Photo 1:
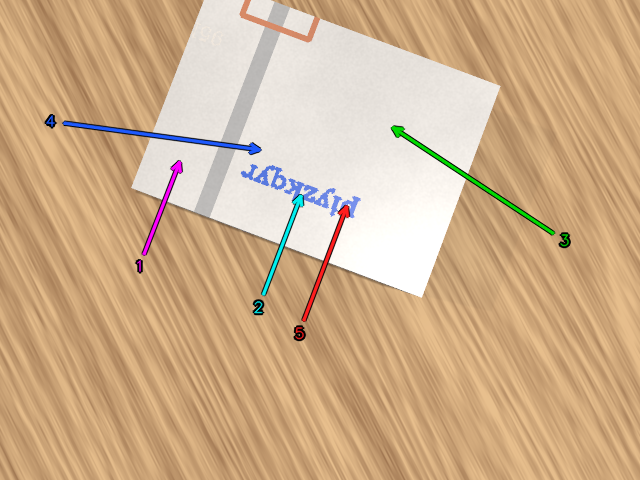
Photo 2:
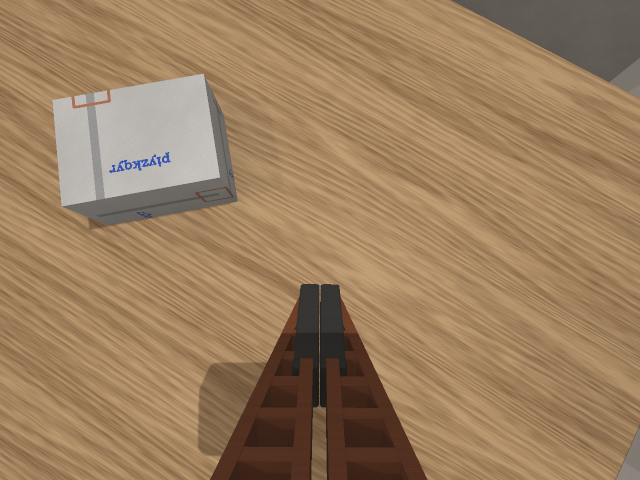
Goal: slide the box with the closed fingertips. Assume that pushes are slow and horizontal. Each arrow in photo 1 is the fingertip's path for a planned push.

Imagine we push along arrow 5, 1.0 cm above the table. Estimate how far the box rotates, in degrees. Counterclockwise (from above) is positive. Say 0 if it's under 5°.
14
